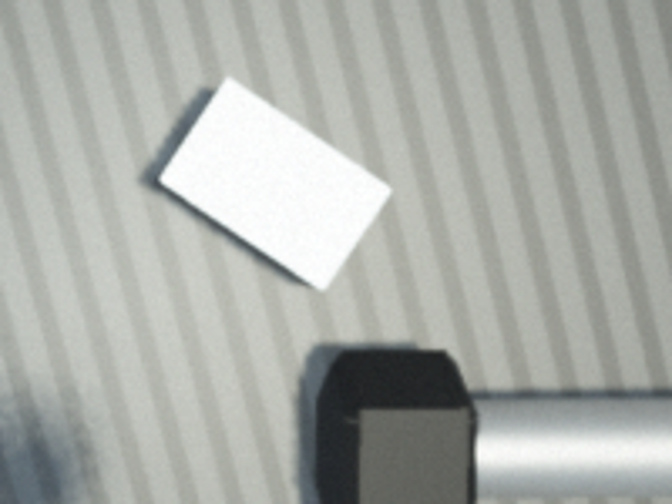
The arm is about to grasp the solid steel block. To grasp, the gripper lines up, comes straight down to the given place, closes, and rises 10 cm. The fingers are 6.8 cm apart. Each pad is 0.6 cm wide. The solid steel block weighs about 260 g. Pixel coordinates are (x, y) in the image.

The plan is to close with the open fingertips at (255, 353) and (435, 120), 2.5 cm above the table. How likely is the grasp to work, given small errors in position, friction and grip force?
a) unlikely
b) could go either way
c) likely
b
